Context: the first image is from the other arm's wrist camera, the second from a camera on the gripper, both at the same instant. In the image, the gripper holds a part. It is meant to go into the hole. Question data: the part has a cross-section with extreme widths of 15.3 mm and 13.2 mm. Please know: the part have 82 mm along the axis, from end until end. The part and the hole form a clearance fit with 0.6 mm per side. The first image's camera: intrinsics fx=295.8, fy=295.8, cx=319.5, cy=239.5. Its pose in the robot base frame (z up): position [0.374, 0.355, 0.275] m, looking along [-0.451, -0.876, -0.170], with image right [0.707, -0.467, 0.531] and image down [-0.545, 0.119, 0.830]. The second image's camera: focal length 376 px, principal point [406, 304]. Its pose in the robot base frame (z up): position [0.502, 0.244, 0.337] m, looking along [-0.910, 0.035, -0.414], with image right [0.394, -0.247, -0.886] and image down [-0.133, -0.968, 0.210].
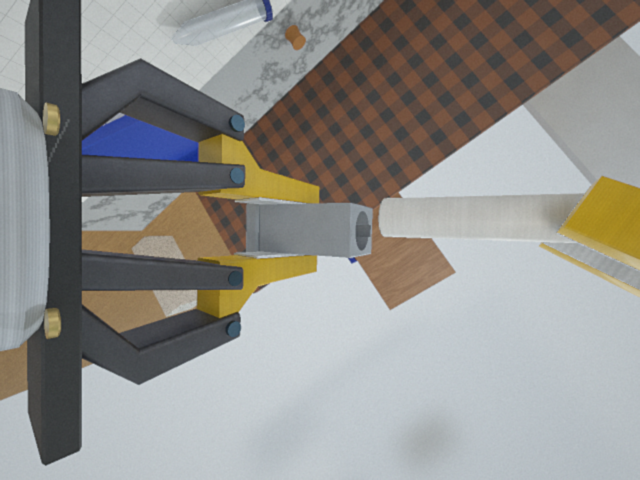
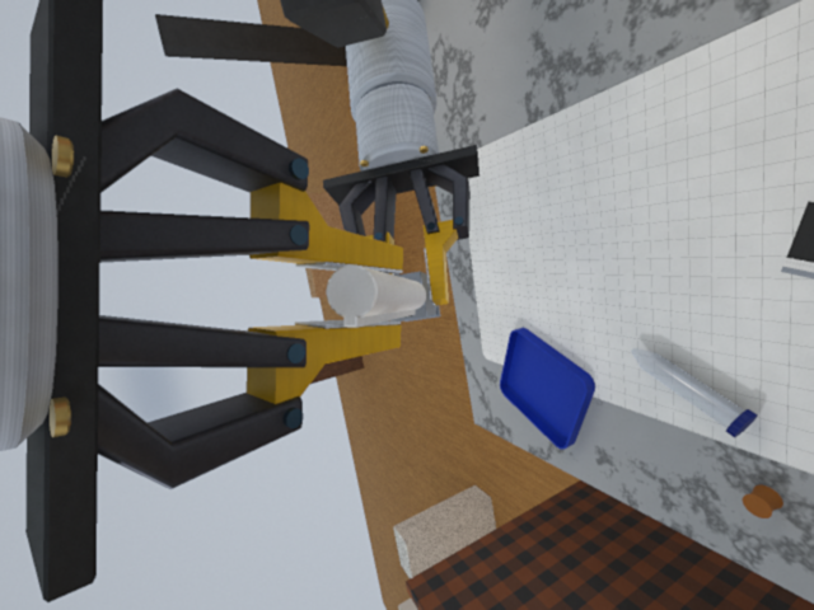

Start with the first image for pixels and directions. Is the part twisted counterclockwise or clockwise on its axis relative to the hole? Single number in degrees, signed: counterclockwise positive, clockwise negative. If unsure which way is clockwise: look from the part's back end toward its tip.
-10
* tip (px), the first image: [383, 217]
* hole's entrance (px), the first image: [362, 230]
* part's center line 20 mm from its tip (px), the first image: [446, 217]
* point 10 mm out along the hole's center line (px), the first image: [390, 231]
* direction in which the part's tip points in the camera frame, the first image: [-0.88, -0.04, 0.47]
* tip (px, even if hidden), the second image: [412, 295]
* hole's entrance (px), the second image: [405, 297]
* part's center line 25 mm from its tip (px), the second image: [400, 294]
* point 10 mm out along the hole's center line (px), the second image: [400, 297]
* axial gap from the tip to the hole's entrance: 7.6 mm
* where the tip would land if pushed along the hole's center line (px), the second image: [415, 295]
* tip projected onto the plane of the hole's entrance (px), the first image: [362, 217]
